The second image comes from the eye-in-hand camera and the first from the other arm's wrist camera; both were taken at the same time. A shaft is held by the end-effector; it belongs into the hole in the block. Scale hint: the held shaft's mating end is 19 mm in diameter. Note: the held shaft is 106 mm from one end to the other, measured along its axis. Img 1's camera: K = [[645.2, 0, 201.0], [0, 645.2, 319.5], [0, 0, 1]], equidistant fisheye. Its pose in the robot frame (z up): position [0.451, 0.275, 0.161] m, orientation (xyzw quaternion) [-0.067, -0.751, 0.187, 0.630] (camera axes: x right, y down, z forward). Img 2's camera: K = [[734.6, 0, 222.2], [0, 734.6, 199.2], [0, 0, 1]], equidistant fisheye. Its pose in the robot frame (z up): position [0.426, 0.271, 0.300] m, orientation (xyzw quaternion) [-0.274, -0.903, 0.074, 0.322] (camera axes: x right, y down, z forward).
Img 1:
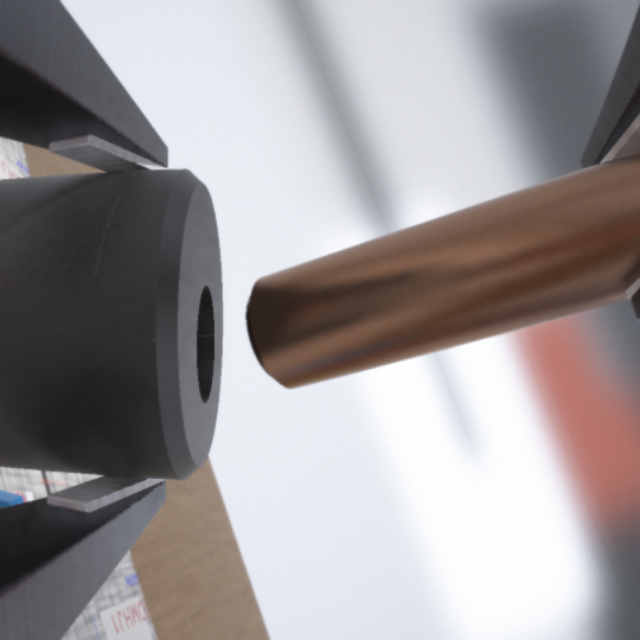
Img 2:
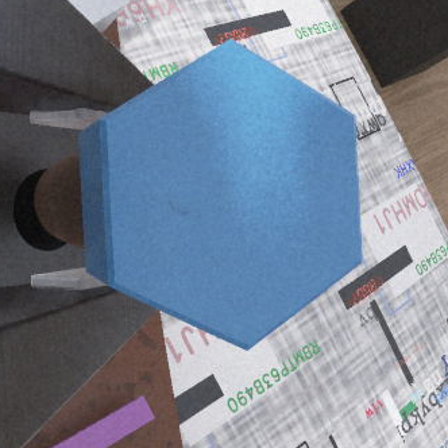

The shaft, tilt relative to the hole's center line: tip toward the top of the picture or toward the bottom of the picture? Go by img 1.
down

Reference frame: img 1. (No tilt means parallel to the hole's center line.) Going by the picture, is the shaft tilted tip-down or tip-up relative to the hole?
tip-down

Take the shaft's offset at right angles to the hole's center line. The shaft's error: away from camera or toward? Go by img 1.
Away from the camera.

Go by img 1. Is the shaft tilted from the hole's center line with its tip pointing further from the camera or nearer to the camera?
further
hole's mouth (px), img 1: (206, 344)
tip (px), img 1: (269, 335)
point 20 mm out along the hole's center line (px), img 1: (329, 345)
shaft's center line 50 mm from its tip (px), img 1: (573, 243)
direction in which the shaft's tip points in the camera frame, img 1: [-0.81, 0.26, 0.52]
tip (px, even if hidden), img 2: (75, 200)
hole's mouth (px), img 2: (48, 209)
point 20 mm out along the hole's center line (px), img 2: (99, 211)
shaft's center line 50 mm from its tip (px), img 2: (117, 198)
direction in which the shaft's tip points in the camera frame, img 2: [-0.33, 0.00, 0.94]
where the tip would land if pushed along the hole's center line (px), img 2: (50, 200)
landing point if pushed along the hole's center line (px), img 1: (208, 334)
